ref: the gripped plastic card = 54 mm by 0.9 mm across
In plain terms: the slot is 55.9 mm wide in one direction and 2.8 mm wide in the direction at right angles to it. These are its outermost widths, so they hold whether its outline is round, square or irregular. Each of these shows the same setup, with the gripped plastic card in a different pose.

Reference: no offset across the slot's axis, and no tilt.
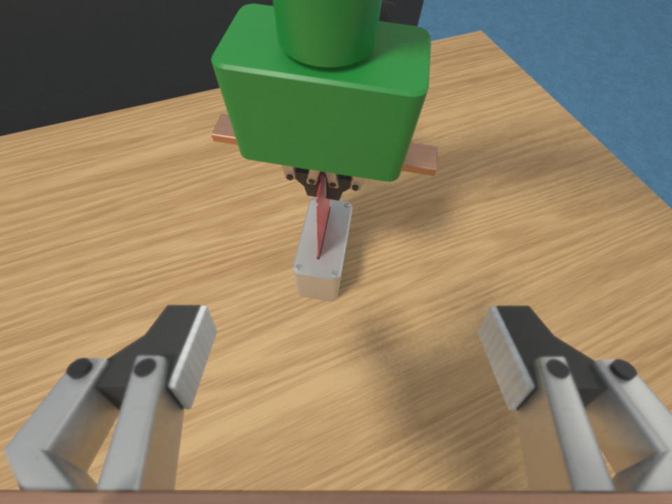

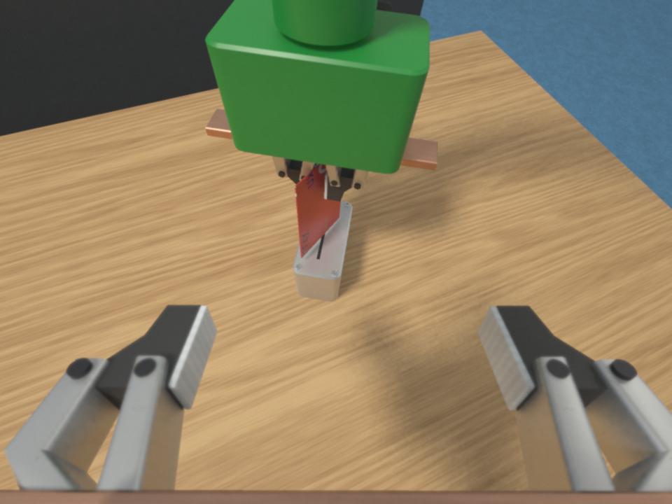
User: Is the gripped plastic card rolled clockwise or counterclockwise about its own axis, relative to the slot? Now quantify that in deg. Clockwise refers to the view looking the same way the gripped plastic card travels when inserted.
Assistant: clockwise, 26 deg

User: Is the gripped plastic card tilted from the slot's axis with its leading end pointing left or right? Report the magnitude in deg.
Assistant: left, 1 deg

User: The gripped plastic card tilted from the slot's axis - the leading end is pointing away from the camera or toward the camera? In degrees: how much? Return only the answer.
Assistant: toward, 4 deg
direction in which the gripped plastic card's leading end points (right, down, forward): [-0.05, 0.52, 0.85]
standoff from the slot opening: 0.0055 m

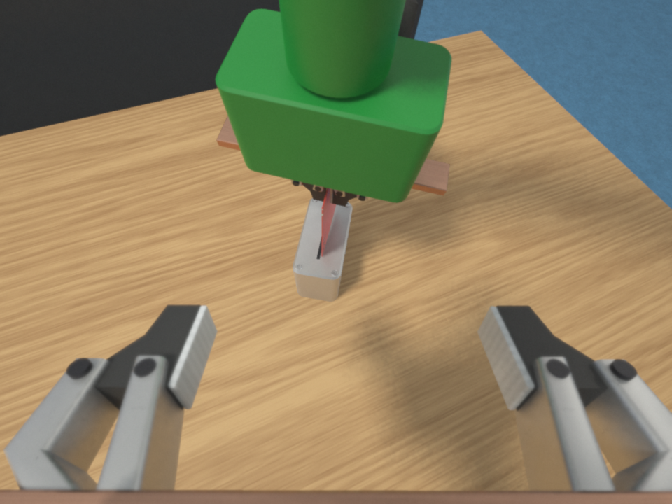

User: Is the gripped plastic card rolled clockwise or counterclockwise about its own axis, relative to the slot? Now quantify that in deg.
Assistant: clockwise, 3 deg

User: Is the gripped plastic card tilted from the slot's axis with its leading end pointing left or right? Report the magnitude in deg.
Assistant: 0 deg

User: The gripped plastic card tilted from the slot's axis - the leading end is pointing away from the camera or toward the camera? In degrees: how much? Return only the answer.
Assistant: away, 6 deg
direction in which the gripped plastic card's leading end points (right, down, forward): [-0.04, 0.35, 0.93]
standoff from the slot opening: 0.0031 m

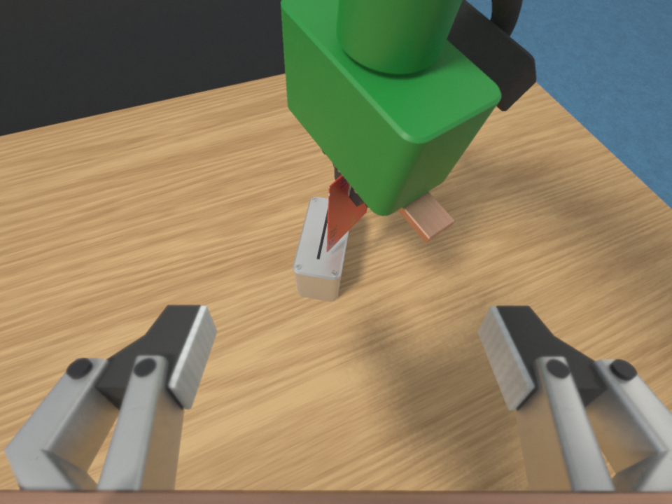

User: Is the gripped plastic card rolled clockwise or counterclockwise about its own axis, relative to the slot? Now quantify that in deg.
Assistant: clockwise, 31 deg

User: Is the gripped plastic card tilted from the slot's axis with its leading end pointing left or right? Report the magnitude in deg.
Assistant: 0 deg

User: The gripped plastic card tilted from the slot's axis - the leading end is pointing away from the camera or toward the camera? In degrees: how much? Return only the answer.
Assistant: 0 deg
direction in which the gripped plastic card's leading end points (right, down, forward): [-0.04, 0.46, 0.89]
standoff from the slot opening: 0.0089 m

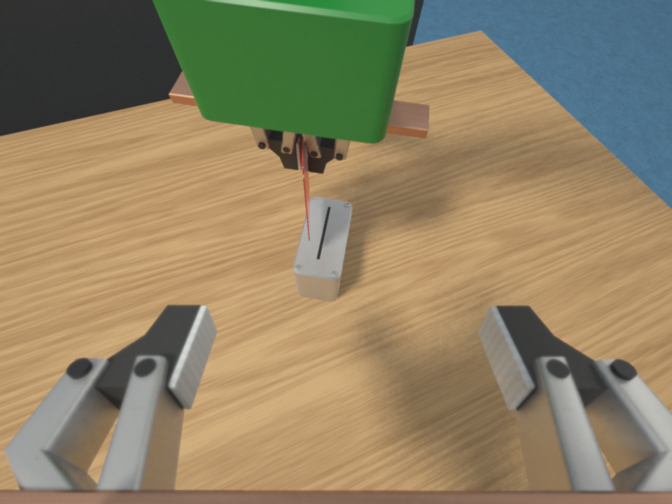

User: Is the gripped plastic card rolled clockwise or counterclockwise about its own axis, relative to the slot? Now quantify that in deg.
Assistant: counterclockwise, 12 deg

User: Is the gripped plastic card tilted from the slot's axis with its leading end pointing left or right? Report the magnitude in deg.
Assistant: right, 1 deg

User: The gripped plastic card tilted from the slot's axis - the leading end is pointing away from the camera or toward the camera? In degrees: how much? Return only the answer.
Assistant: away, 1 deg
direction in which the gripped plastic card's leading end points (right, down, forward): [-0.03, 0.44, 0.90]
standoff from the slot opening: 0.0273 m

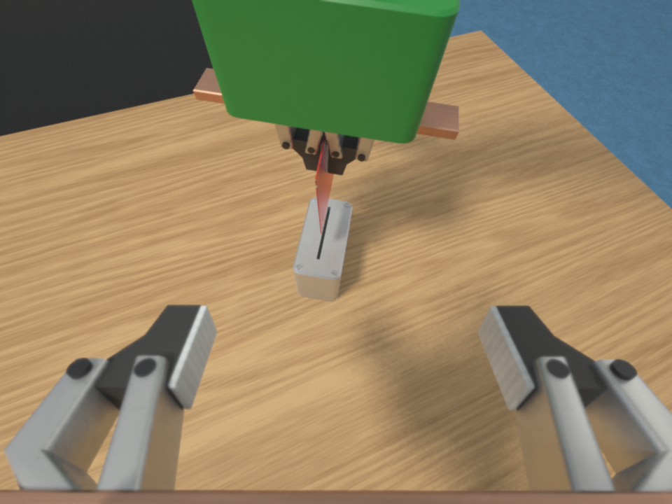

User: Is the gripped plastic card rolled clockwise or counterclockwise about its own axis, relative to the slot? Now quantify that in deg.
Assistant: 0 deg

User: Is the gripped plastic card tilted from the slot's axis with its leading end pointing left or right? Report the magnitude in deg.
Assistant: right, 2 deg

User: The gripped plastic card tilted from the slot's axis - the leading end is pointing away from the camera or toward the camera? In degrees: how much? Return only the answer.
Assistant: away, 10 deg
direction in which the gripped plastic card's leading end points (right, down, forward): [-0.01, 0.29, 0.96]
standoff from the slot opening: 0.0316 m

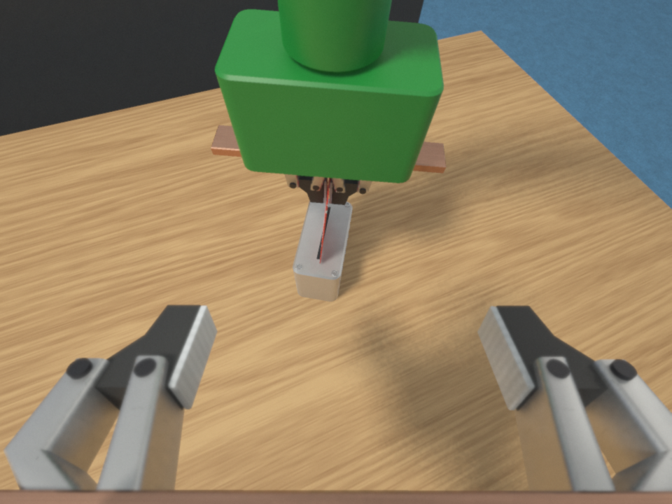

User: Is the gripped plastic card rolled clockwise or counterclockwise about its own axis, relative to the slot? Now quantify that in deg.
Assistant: counterclockwise, 6 deg

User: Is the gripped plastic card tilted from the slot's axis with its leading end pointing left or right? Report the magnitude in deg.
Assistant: left, 3 deg

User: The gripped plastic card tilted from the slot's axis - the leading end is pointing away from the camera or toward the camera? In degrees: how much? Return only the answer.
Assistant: away, 1 deg
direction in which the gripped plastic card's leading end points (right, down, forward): [-0.09, 0.45, 0.89]
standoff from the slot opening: 0.0030 m
